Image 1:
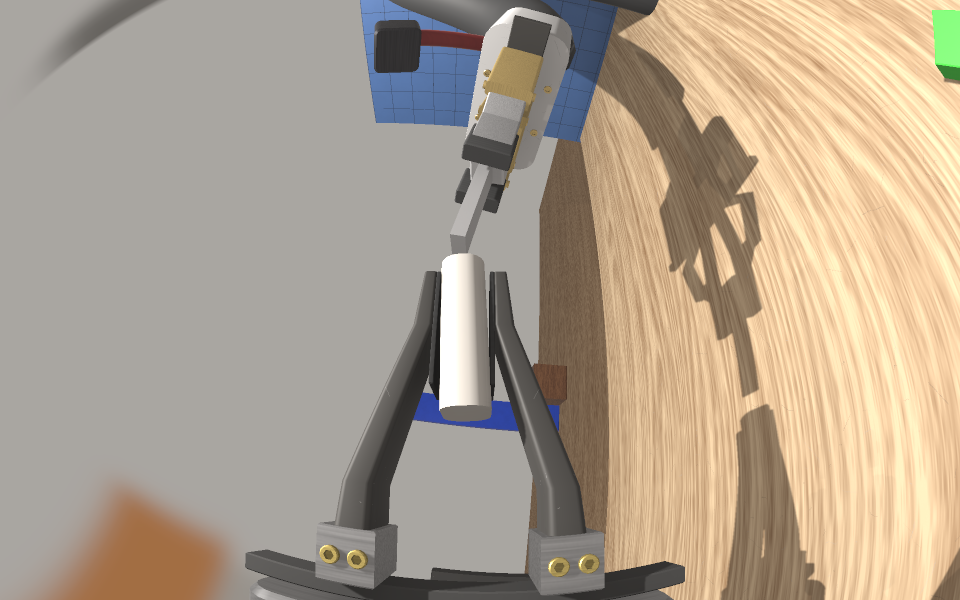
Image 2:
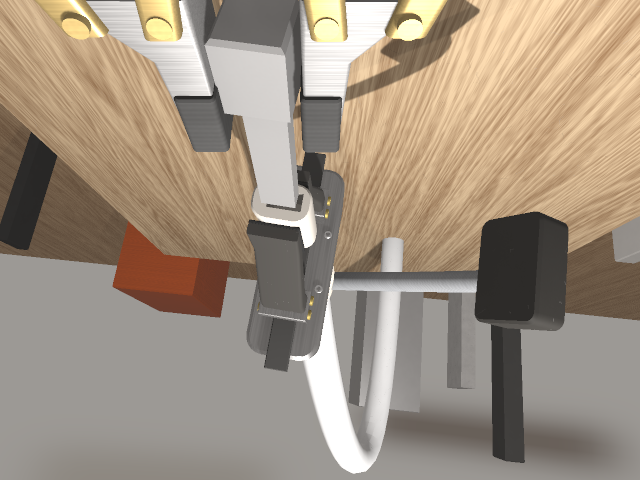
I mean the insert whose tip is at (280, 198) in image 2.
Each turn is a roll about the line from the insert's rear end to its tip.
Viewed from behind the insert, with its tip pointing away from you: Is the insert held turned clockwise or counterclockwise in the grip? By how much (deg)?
clockwise, 10.0°
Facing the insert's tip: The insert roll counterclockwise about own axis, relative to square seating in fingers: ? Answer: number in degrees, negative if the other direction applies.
10.0
